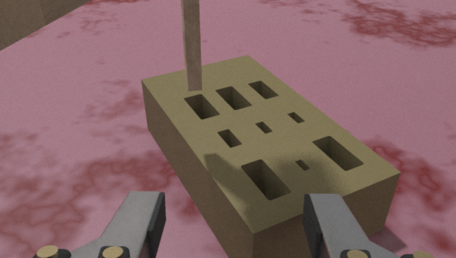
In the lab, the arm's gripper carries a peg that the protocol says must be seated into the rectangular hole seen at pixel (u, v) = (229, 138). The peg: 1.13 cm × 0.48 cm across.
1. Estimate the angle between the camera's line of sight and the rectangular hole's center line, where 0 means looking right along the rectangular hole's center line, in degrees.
54 degrees
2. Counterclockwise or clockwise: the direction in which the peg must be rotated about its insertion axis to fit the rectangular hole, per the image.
counterclockwise
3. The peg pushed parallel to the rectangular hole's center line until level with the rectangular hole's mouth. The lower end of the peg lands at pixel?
[197, 149]
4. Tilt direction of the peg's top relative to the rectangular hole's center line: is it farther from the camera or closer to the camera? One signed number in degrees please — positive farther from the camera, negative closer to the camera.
2
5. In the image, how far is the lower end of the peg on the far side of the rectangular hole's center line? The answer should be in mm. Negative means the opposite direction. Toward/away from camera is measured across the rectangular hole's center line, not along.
-7.1
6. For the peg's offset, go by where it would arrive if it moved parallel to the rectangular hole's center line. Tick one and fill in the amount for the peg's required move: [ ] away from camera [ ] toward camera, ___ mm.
Away from camera, 7.1 mm
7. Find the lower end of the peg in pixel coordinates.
[193, 83]
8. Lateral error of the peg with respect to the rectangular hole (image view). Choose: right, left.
Left
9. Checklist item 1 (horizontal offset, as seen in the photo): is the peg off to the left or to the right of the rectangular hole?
Left
